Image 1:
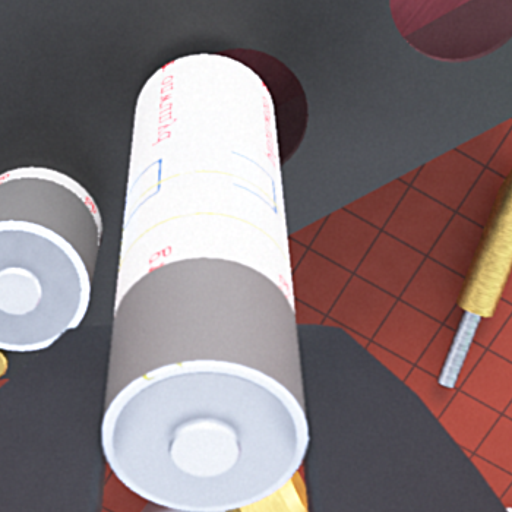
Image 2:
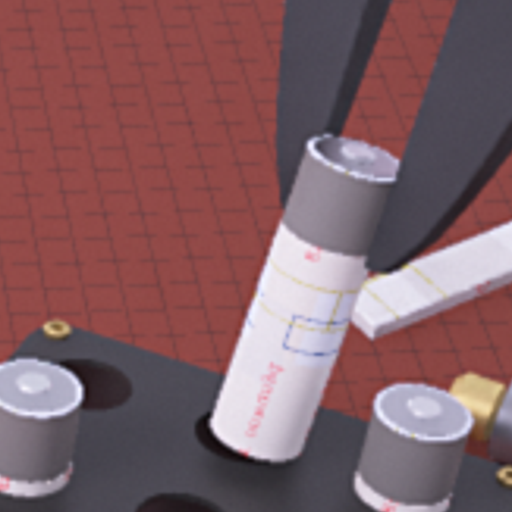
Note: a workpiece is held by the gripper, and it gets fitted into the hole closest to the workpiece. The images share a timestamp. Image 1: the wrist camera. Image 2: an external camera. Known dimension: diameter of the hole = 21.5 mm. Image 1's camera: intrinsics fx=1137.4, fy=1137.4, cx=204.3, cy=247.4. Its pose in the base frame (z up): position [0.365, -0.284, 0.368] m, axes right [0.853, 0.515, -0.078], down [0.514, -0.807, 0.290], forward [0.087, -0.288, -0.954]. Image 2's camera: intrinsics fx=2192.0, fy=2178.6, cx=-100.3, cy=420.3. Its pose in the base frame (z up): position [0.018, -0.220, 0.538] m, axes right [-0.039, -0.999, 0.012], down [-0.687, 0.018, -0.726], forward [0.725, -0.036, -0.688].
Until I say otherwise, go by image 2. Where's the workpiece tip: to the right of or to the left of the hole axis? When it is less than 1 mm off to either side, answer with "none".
right
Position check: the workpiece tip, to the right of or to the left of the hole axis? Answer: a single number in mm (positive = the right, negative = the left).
3
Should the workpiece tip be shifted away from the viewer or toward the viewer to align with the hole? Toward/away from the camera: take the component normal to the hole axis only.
away
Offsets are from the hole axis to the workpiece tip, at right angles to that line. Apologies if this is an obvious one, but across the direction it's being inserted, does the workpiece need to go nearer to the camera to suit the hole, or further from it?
further
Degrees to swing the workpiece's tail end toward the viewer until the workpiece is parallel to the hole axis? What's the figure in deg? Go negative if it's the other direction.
7
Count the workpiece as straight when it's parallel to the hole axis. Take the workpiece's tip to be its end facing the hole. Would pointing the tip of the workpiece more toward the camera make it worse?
Yes
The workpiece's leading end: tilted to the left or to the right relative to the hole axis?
left
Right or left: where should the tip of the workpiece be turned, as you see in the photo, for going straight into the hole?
right
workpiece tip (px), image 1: (204, 117)
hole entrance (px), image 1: (239, 116)
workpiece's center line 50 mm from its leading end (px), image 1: (204, 321)
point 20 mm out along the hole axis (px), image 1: (243, 160)
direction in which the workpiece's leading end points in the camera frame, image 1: [0.00, -0.57, 0.82]
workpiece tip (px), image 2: (256, 436)
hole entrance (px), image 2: (241, 435)
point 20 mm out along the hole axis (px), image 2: (256, 363)
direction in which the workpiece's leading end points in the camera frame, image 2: [-0.22, 0.85, 0.48]
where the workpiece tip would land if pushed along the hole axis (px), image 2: (253, 448)
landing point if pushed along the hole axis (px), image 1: (204, 110)
